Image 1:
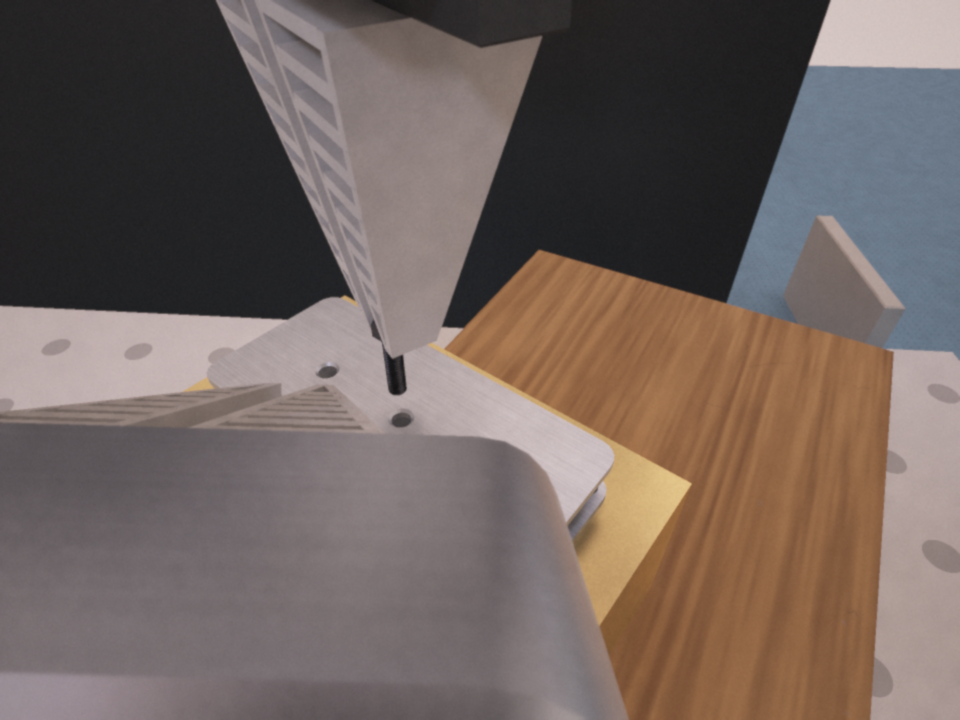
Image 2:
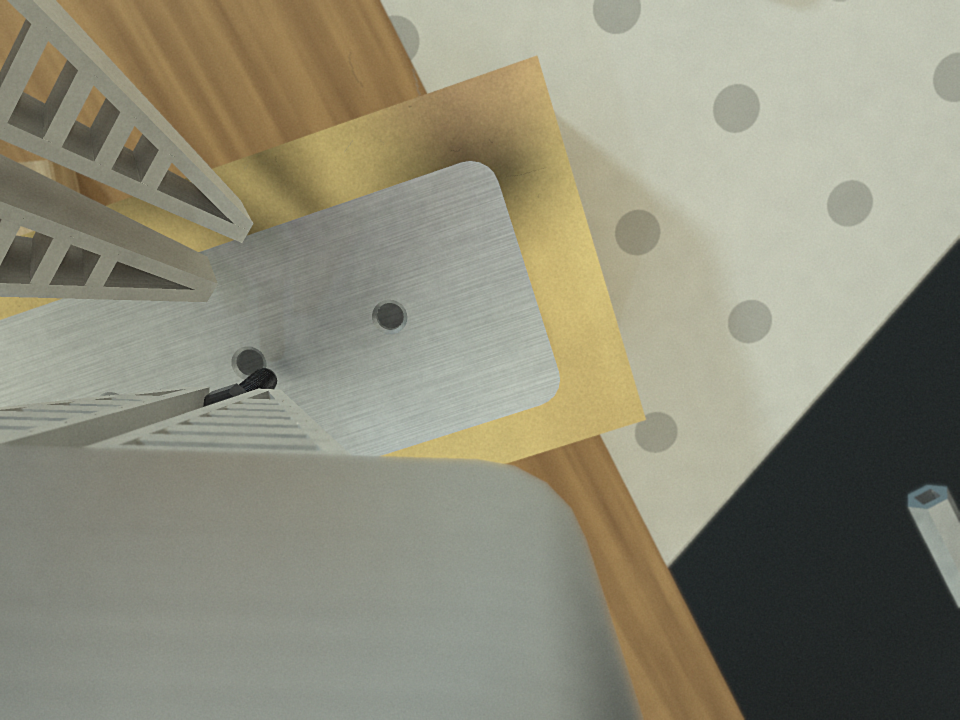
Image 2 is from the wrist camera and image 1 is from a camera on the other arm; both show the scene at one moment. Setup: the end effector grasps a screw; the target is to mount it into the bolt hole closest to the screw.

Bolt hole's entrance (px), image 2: (248, 363)
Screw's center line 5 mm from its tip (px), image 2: (258, 385)
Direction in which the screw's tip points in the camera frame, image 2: [0.01, -0.22, 0.98]
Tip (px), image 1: (397, 389)
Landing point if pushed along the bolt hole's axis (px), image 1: (399, 404)
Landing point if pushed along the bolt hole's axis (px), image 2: (272, 372)
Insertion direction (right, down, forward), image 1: [0.00, 0.75, 0.66]

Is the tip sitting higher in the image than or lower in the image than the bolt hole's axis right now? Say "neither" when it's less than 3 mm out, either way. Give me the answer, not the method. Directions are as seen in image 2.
neither

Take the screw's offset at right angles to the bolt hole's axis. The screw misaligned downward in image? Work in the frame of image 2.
Yes
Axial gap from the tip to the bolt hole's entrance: 6.8 mm

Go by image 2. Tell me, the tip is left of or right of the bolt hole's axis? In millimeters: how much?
Right, 5.5 mm
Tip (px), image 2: (264, 379)
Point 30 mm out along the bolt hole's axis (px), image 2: (206, 397)
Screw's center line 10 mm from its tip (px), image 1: (394, 366)
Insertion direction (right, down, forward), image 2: [0.00, -0.22, 0.98]
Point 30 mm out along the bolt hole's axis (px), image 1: (391, 344)
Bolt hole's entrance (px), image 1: (401, 417)

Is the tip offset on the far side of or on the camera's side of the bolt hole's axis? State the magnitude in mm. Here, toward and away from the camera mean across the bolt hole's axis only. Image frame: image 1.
Far side, 5.9 mm

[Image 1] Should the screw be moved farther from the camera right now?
No
